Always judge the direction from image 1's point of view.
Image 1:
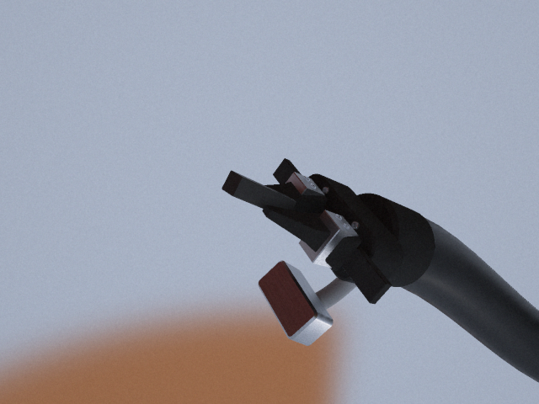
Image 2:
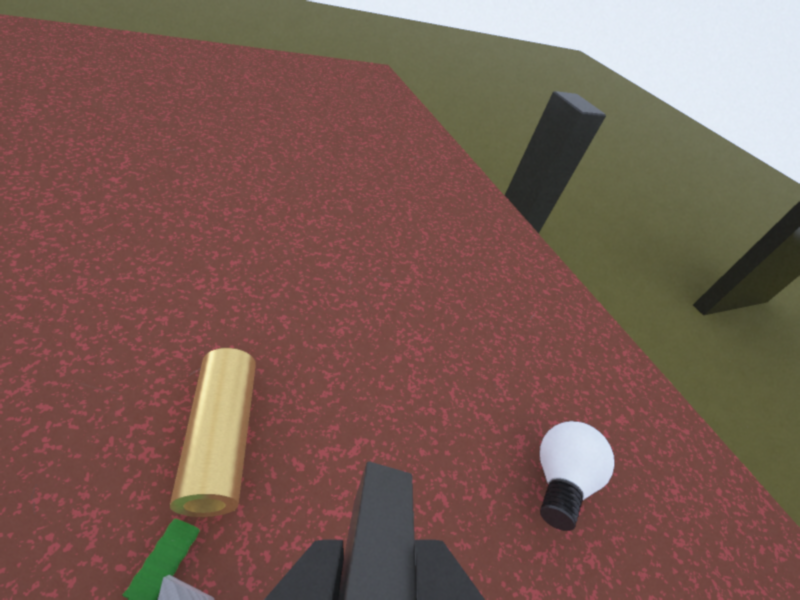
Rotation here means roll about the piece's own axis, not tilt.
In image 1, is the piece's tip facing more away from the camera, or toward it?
toward
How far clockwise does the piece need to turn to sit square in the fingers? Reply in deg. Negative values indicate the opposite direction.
17
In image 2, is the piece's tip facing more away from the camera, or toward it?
away
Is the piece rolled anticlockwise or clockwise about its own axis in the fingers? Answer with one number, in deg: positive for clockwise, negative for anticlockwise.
-17
